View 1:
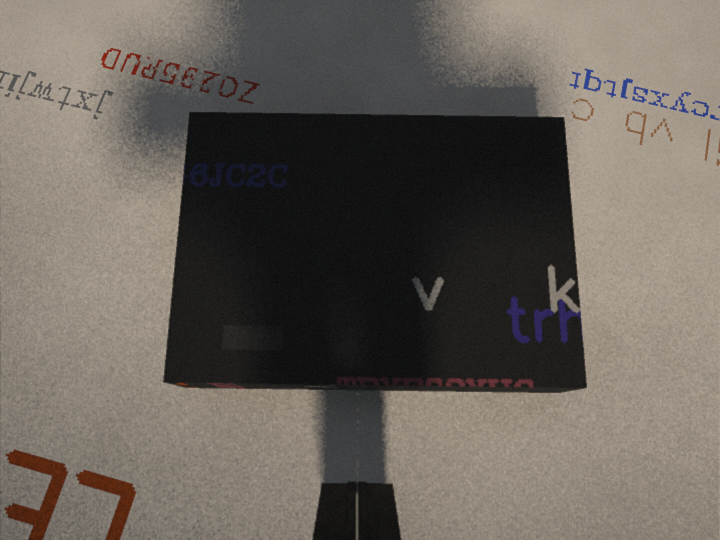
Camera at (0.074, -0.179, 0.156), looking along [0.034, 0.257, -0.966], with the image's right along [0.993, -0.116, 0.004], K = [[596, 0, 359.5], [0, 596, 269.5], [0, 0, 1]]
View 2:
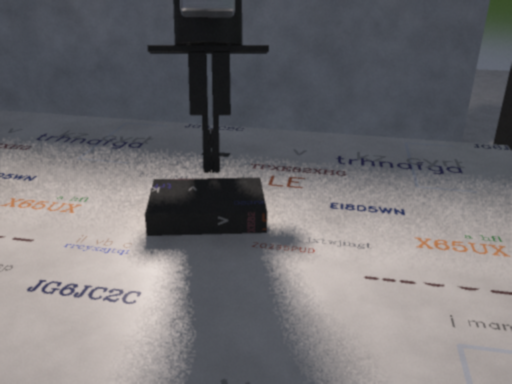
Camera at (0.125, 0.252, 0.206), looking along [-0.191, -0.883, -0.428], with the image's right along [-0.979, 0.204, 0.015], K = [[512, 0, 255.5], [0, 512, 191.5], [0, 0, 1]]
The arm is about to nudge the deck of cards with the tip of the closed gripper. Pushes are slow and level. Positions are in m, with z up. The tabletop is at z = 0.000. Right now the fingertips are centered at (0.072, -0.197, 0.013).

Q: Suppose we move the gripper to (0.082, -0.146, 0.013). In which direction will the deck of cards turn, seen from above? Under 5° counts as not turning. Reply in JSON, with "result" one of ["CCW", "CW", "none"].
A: {"result": "none"}

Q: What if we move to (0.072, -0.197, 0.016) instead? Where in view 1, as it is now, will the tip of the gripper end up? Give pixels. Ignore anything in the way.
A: (357, 517)
